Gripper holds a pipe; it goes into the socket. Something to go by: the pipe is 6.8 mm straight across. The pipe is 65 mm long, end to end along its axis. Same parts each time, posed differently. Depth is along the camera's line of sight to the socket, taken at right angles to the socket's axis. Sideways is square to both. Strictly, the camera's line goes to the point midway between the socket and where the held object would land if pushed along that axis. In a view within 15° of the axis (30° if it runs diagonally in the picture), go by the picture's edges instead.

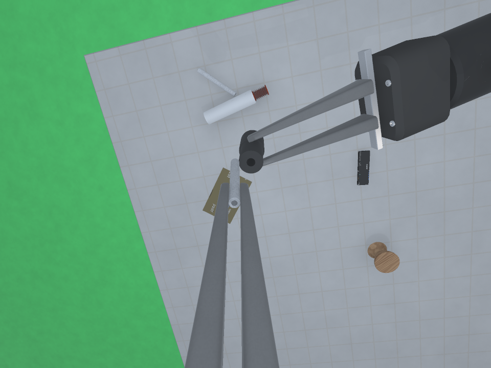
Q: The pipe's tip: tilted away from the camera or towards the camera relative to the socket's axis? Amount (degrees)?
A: Away, 2 degrees

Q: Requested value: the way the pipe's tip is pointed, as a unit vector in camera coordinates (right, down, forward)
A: [-0.03, -0.44, 0.90]

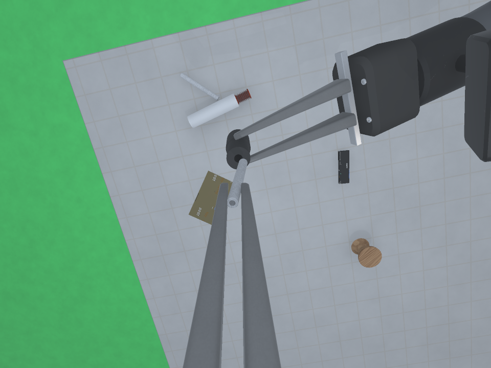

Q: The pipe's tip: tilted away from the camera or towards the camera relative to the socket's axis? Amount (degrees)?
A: 0 degrees

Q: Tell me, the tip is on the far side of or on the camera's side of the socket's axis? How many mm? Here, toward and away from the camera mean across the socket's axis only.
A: 0 mm

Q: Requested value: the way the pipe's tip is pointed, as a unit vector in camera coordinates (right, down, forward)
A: [0.09, -0.43, 0.90]

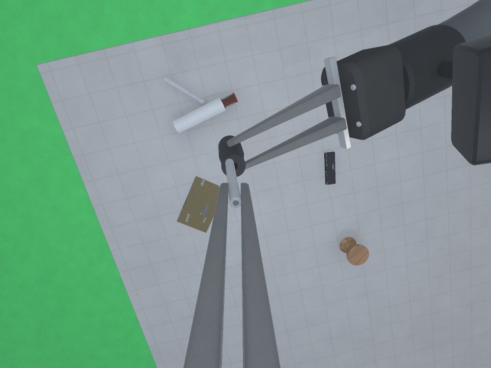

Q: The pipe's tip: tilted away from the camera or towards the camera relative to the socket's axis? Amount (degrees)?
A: 0 degrees

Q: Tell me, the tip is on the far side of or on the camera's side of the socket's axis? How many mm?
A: Camera's side, 5 mm

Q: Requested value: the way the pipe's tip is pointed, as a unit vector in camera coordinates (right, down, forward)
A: [-0.11, -0.43, 0.89]

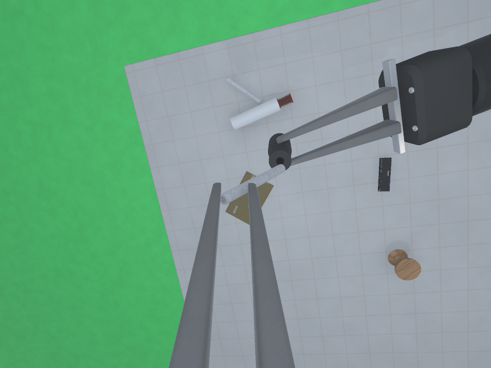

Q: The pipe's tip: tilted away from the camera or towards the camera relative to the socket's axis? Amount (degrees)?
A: Away, 5 degrees

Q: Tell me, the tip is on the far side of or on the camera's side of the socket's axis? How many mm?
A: Camera's side, 5 mm

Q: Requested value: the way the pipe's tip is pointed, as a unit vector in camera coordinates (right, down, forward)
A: [0.62, -0.33, 0.71]

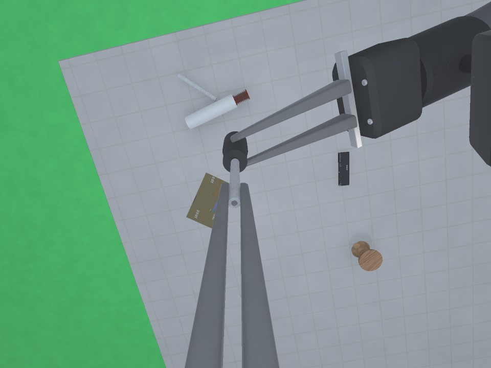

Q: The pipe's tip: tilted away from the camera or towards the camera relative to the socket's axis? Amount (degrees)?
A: 0 degrees

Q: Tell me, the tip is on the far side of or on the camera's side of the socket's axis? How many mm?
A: 0 mm

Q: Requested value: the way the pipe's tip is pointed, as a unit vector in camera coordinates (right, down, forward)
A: [-0.03, -0.44, 0.90]

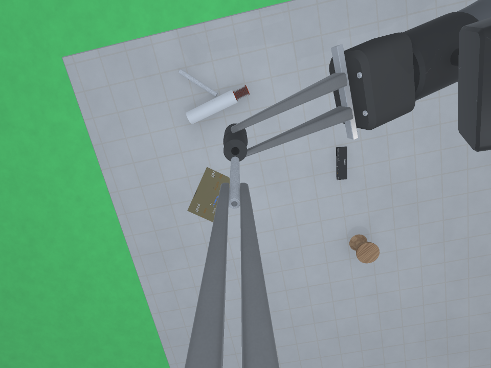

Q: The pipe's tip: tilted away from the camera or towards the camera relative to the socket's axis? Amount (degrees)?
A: Towards, 2 degrees

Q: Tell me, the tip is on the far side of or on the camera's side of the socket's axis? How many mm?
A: Far side, 4 mm

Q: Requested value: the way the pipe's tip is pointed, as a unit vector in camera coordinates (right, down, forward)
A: [-0.02, -0.46, 0.89]

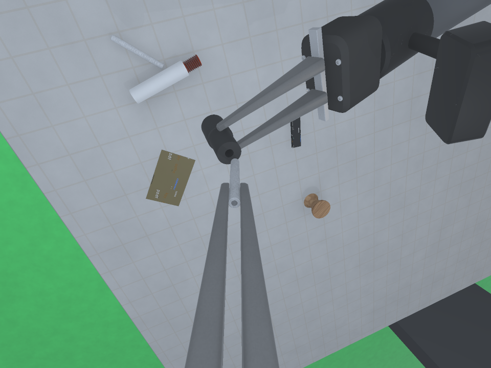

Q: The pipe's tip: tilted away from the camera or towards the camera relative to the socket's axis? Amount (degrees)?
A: Away, 18 degrees

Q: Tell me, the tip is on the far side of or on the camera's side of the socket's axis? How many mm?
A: Far side, 8 mm

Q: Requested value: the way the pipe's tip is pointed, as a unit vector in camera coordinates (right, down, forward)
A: [-0.03, -0.44, 0.90]

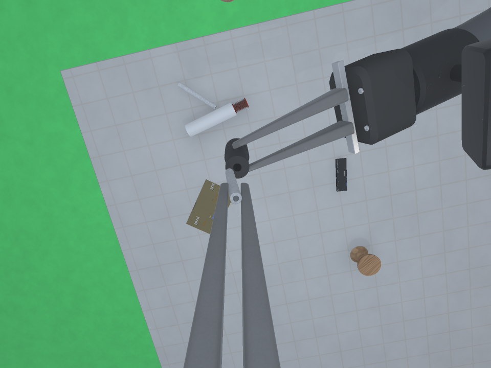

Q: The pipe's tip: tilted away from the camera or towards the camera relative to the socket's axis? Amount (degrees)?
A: Away, 8 degrees

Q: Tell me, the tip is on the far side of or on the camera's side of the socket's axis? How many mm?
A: Far side, 2 mm

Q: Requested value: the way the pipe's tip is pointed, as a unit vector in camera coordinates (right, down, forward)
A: [-0.11, -0.28, 0.95]
